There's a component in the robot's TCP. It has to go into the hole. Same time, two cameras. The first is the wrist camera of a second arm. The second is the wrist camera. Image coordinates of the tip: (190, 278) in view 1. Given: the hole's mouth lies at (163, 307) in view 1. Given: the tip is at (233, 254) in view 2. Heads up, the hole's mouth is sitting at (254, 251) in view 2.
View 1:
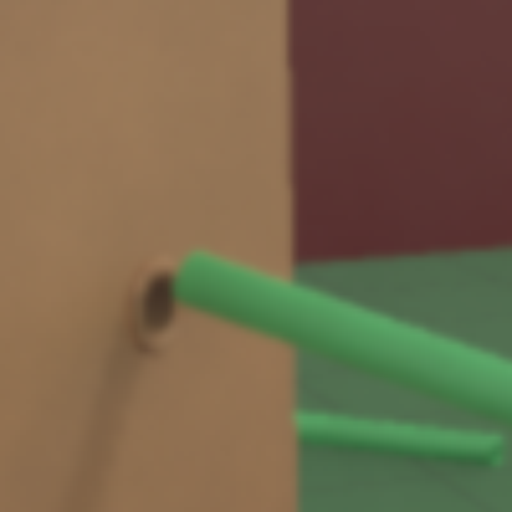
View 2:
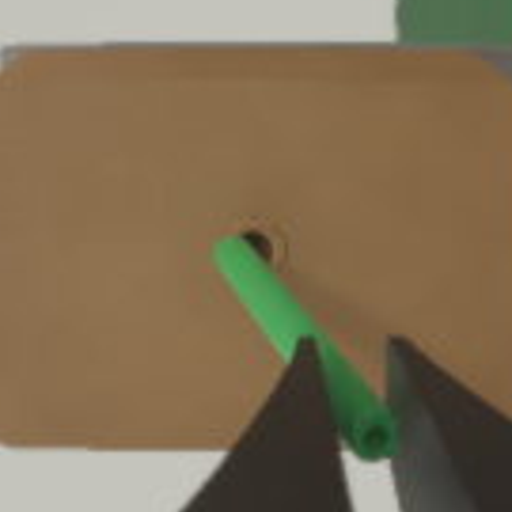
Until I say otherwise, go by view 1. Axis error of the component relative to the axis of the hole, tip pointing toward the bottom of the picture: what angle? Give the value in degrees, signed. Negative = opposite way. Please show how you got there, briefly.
Tip at (190, 278)
30 mm back along its center line: (396, 353)
If it were straight, that would be at (399, 298)
The difference has a component of 54.7 px toward the bottom of the picture
At about 8.46 px/mm, that's 54.7 / 8.46 = 6.5 mm
Its tail end leans asin(6.5 / 30) = 13° that way, so its tip points toward the top of the picture
So: -13
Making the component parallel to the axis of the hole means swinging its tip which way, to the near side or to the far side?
far side
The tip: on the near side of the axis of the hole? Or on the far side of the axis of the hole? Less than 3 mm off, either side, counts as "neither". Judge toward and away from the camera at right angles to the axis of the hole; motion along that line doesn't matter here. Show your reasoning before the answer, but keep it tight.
View 1: tip at (190, 278), hole at (163, 307)
View 2: tip at (233, 254), hole at (254, 251)
Let g be the gap along the axis, d the offset away from view 1's camera, and s the offset downward in view 1
s ≈ -4.0 mm
In view 1 it looks 3.0 mm out along the axis: 0.82 g + 0.58 d + 0.01 s = 3.0
In view 2 it looks 0.5 mm out along the axis: 0.29 g - 0.93 d + 0.21 s = 0.5
Solving: g = 3.9 mm, d = -0.2 mm
So: neither
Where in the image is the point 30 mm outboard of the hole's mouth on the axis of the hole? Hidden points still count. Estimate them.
(368, 329)
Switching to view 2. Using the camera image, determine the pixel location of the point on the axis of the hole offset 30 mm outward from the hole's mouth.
(253, 303)
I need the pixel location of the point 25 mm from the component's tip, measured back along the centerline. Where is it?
(263, 293)
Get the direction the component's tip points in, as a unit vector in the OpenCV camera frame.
[-0.23, -0.30, 0.93]
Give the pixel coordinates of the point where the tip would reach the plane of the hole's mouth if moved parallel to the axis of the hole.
(233, 248)
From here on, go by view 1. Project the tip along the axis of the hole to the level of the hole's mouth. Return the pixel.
(165, 275)
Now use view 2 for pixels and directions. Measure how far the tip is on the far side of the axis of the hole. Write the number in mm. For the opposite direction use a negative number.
-0.5
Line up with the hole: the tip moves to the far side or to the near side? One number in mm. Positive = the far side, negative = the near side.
0.5
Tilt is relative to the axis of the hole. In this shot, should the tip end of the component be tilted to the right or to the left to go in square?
It should be tilted to the right.
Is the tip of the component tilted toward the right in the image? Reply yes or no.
no
